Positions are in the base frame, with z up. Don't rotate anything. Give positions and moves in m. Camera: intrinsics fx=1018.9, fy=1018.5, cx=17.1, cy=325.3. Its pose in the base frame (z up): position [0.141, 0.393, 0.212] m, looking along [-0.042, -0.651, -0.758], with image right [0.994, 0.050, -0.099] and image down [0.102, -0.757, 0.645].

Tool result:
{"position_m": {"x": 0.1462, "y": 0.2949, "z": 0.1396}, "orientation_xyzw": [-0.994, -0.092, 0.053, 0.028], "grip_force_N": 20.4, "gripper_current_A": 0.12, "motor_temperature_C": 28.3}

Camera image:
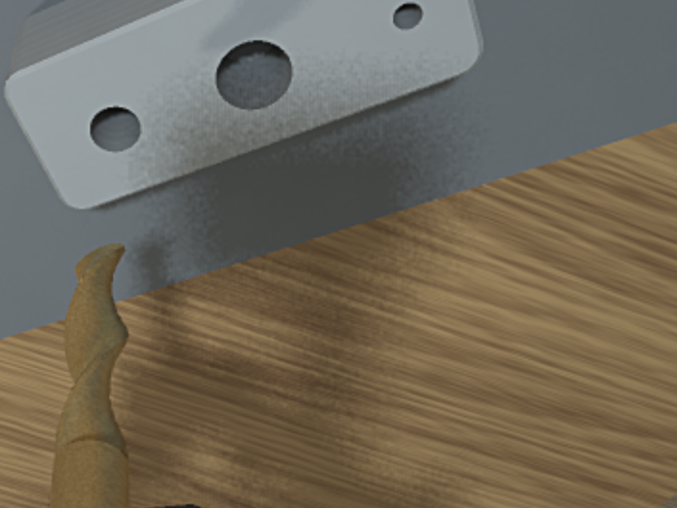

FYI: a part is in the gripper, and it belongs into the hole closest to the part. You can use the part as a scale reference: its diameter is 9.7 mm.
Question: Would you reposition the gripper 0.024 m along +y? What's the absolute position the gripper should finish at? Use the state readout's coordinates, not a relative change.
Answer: {"x": 0.1462, "y": 0.3189, "z": 0.1396}
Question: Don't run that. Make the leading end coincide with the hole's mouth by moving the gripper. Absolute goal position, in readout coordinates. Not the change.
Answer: {"x": 0.1477, "y": 0.2939, "z": 0.0950}
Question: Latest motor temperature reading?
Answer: 28.3 C
